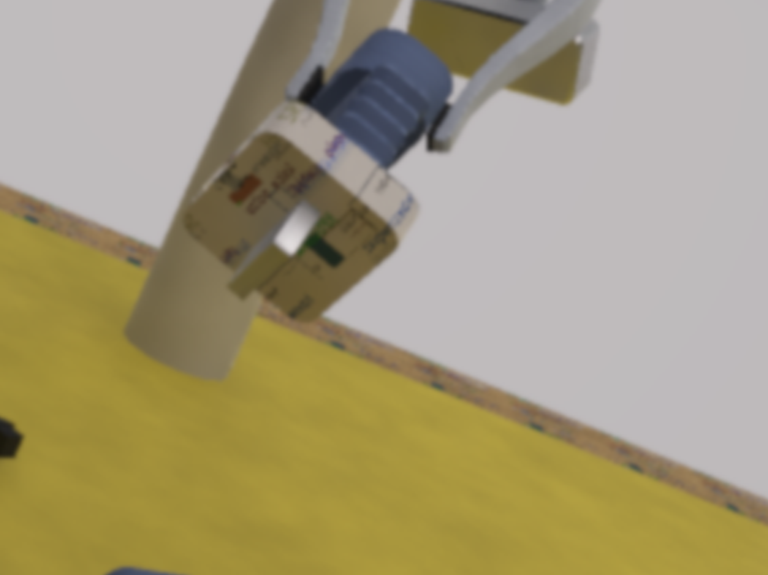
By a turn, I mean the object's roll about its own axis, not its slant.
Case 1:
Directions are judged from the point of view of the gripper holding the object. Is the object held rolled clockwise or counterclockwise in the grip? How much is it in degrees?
31° counterclockwise
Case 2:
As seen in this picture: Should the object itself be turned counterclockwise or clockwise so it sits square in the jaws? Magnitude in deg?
31° counterclockwise
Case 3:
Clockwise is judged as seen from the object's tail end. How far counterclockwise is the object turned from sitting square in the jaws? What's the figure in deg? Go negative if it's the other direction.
31
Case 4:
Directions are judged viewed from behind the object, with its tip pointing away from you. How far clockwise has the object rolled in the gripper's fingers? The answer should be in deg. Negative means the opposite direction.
-31
